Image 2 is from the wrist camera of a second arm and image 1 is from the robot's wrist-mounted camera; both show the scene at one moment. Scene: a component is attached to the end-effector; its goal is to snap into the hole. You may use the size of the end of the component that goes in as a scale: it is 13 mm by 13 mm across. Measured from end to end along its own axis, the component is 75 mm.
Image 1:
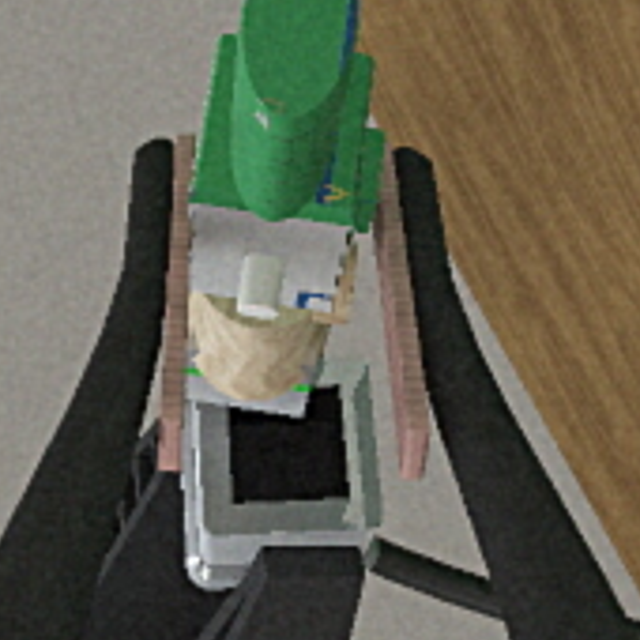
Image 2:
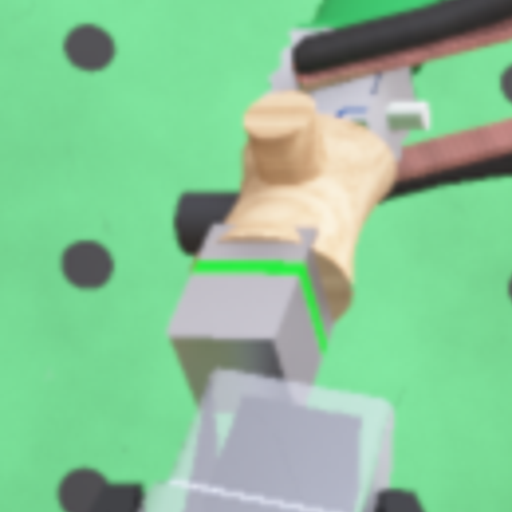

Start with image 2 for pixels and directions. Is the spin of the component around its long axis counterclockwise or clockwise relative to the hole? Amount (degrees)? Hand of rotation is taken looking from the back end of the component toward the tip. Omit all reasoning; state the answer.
Clockwise, 12 degrees
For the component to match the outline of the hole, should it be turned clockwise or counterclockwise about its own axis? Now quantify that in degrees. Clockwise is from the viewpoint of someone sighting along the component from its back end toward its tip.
Counterclockwise, 12 degrees
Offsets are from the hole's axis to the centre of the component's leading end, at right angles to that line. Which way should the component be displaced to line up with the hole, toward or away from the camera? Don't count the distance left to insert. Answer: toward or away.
away
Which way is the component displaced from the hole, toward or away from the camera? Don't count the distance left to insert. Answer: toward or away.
toward
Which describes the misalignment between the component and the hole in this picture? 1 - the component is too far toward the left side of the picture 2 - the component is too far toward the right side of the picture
1
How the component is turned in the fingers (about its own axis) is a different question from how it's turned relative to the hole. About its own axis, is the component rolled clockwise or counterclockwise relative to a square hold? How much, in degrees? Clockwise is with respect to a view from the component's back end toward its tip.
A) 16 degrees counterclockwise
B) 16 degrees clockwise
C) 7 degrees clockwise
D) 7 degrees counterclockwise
C
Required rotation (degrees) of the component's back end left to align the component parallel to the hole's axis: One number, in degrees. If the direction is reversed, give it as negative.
0
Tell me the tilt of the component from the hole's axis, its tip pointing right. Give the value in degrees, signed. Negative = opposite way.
0
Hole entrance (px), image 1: (287, 443)
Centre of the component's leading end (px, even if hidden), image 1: (252, 354)
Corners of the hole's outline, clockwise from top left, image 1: (225, 389), (340, 384), (350, 498), (232, 504)
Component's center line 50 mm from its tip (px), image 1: (279, 164)
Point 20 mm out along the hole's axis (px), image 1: (300, 390)
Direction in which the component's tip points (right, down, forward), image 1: [-0.03, 0.43, 0.90]
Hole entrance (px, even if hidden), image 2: (303, 444)
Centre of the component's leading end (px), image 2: (234, 377)
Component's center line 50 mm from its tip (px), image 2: (343, 100)
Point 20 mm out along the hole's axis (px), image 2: (346, 318)
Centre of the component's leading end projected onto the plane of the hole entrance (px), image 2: (222, 407)
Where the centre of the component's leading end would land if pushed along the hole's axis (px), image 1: (250, 367)
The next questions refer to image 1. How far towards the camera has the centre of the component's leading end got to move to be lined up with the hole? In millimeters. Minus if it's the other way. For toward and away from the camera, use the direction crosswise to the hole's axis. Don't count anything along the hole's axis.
8.0
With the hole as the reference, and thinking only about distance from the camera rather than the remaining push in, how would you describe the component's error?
Further from the camera than the target
